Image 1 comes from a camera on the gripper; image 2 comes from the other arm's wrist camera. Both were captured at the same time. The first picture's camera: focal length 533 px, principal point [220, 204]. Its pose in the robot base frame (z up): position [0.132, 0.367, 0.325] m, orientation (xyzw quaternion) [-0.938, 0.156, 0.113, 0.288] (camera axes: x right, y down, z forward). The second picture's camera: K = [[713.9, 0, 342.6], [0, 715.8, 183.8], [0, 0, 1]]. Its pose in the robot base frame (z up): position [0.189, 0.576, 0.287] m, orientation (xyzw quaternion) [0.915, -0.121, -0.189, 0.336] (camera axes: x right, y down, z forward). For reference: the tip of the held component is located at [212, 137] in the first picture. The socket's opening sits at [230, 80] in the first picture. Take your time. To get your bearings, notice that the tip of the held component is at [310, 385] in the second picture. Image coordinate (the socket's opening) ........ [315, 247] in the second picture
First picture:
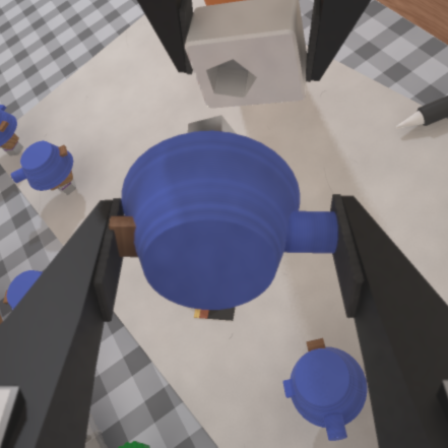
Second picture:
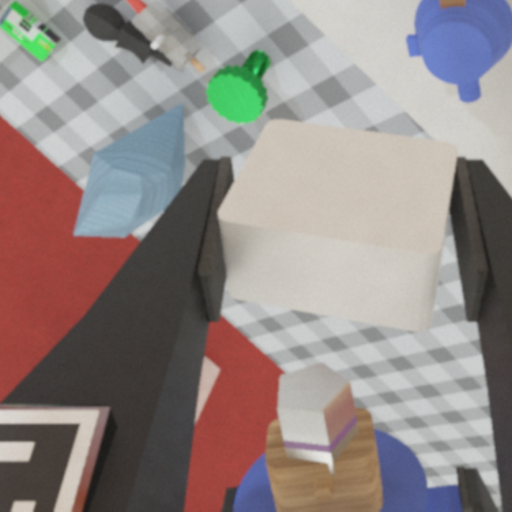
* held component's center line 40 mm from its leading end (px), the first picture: [210, 237]
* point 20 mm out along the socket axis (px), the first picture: [222, 125]
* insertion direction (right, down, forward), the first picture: [0.14, -0.82, 0.56]
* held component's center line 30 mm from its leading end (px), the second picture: [331, 496]
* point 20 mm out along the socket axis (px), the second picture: [316, 320]
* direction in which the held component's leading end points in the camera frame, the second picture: [-0.13, -0.91, -0.39]
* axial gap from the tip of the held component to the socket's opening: 31.3 mm
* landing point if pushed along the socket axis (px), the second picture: [307, 276]
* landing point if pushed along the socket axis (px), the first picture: [226, 62]
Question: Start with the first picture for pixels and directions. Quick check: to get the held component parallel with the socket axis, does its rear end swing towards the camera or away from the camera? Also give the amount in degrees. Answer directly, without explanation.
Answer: away, 16°
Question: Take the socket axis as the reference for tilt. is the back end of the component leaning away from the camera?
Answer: no
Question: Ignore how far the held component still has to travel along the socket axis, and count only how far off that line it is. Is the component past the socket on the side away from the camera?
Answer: No
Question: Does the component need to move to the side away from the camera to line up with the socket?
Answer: Yes
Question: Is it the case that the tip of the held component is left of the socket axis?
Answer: yes
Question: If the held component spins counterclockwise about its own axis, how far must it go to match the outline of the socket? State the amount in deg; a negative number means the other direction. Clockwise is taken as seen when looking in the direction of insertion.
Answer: 15
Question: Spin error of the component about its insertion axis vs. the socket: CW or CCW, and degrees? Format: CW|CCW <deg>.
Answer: CW 15
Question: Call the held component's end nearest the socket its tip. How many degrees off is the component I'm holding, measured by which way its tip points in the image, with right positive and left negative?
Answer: -6°
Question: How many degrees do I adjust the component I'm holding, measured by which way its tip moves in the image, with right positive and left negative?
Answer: 6°
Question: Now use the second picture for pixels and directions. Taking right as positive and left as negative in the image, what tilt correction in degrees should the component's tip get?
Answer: 7°
